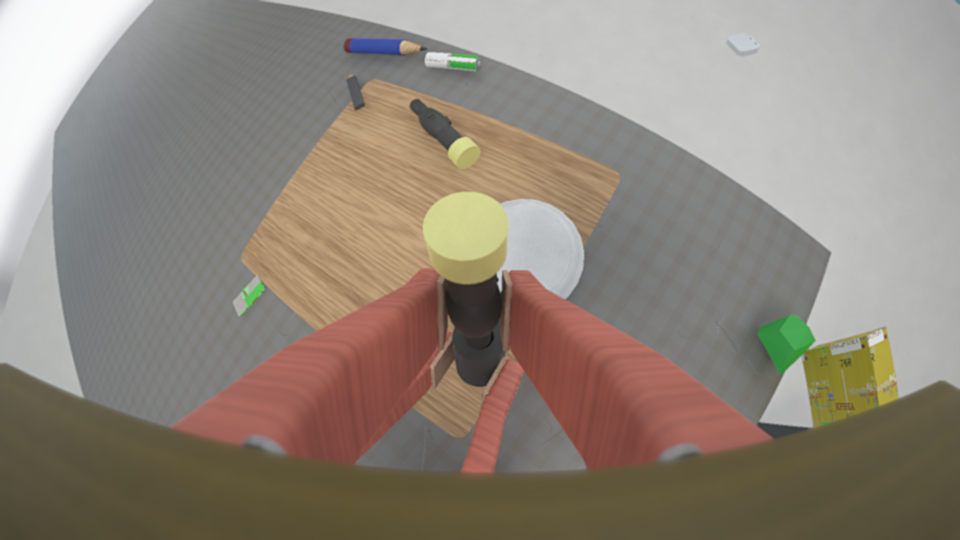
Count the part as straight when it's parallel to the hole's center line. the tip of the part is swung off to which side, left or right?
right
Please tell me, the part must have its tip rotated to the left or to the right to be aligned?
To the left.
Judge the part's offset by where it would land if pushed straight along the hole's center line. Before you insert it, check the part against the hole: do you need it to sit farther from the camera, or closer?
Farther
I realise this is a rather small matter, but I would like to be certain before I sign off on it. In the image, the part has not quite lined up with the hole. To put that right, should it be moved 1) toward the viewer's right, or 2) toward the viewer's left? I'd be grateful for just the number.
1
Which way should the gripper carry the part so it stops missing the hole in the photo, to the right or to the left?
It should carry it to the right.
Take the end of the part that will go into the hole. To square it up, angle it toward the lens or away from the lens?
Toward the lens
